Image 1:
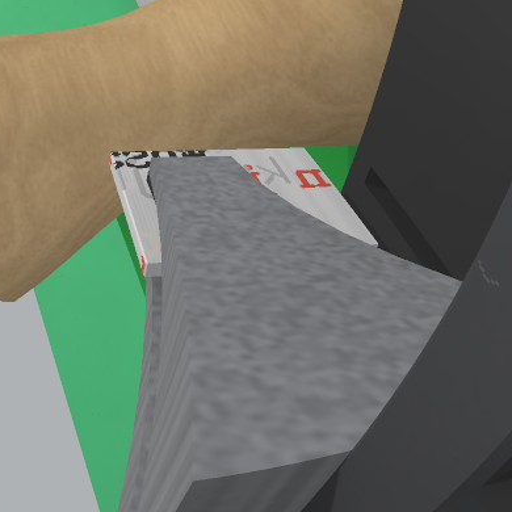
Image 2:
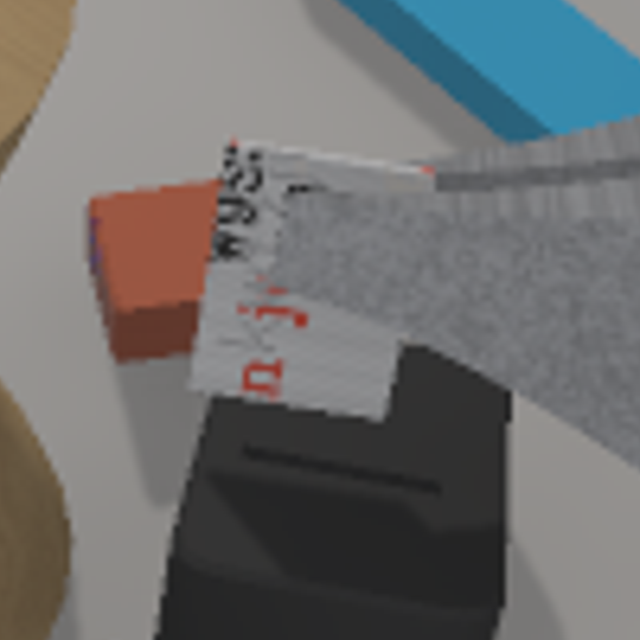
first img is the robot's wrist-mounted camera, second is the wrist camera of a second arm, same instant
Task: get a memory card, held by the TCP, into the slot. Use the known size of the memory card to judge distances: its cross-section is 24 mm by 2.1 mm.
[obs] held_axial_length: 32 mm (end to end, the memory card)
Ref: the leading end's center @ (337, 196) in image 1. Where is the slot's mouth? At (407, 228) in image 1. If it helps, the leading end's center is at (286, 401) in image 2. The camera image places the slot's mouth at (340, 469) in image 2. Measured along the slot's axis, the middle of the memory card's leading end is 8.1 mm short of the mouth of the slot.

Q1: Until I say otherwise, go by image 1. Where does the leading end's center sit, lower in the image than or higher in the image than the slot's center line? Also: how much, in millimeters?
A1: Higher, 5 mm
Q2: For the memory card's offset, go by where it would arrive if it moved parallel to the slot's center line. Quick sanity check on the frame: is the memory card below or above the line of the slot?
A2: Above
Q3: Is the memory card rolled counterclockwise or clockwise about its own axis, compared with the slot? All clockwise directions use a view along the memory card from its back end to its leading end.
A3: Counterclockwise
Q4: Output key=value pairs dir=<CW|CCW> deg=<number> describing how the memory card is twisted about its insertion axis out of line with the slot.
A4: dir=CCW deg=3
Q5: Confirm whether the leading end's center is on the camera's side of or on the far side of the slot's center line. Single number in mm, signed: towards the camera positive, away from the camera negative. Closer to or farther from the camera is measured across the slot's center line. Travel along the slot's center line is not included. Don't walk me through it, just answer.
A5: -6
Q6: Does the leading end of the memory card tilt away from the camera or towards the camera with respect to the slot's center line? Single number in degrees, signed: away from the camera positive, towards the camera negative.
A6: 0
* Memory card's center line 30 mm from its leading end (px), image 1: (140, 206)
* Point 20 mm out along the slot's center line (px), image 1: (289, 239)
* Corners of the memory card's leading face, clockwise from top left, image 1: (304, 147), (379, 243), (374, 256), (301, 159)
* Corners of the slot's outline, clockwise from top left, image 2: (242, 445), (441, 482), (440, 495), (239, 457)
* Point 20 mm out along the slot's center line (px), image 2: (370, 325)
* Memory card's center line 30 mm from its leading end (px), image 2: (328, 172)
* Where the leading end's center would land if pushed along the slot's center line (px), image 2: (275, 458)
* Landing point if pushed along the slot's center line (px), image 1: (380, 194)
